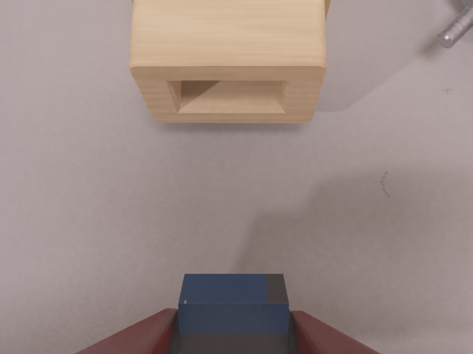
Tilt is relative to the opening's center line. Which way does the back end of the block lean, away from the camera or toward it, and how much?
Away from the camera, 31 degrees.

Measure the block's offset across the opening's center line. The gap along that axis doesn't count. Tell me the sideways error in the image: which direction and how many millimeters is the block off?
Right, 1.4 mm
